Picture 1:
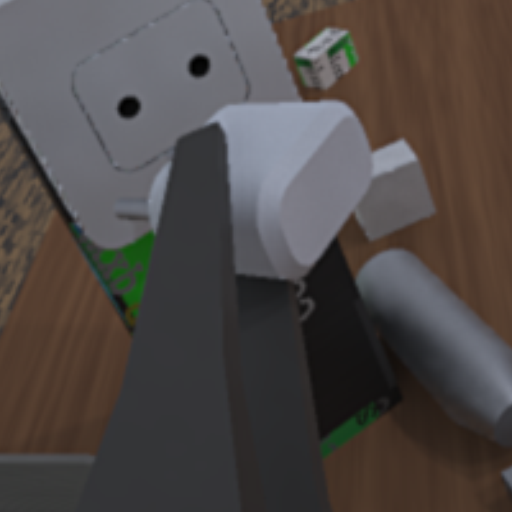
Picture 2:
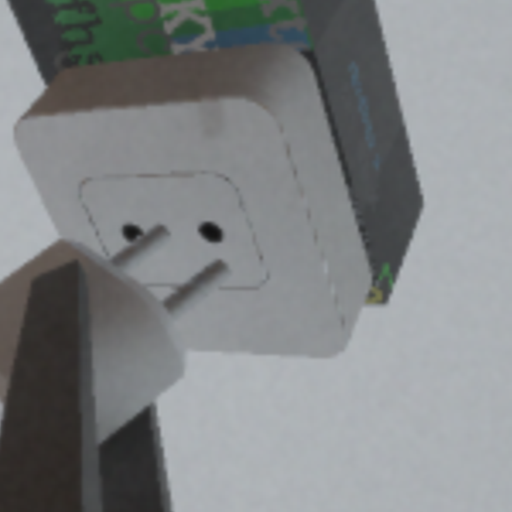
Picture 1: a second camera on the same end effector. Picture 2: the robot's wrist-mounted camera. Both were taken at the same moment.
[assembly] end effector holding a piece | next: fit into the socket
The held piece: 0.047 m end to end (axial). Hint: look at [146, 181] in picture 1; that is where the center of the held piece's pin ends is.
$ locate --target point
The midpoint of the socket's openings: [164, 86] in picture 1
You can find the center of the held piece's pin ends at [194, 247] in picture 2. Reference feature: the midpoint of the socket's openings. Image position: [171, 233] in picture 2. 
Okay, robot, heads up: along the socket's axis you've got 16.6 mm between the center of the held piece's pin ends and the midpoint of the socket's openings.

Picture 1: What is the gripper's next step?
Tilt the piece's back end 27 deg left and 13 deg down in the image, pivoting on its tip. Turn it 2 deg counterclockwise, as seen from its back end. Move the piece 10.9 mm right and 14.9 mm up in the image. Then guide it straight in.

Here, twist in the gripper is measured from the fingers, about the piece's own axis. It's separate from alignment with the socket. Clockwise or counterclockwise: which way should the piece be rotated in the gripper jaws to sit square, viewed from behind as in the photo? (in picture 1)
Counterclockwise

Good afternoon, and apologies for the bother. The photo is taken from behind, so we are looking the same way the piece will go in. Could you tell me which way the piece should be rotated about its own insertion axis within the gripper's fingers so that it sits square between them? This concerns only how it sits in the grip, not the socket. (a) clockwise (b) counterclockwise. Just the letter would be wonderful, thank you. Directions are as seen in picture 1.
b
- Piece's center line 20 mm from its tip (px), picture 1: [217, 183]
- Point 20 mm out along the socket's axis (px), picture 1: [198, 113]
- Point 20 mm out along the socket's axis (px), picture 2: [131, 296]
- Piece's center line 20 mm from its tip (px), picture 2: [111, 311]
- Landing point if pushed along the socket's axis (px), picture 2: [225, 194]
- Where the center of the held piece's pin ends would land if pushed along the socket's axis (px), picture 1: [121, 154]

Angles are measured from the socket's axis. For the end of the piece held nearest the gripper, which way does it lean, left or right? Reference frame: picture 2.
left

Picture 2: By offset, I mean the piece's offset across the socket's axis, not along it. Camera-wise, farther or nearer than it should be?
Nearer
